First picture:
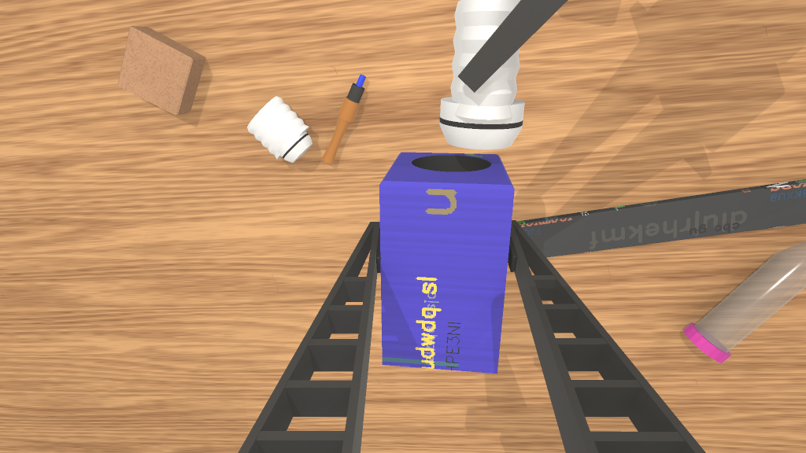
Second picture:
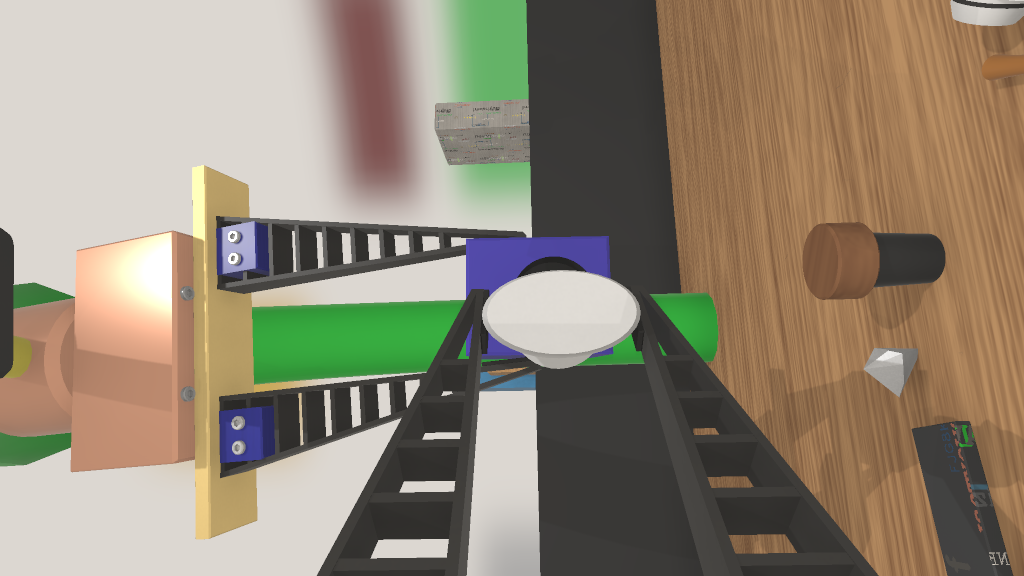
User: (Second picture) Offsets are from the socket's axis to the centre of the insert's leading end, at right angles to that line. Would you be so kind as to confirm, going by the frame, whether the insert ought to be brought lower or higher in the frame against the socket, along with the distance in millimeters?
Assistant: Higher, 7.8 mm
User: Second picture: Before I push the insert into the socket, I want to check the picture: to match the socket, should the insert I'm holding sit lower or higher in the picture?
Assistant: higher
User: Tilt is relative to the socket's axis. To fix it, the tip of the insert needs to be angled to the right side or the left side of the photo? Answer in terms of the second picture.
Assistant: It needs to be angled to the left side.
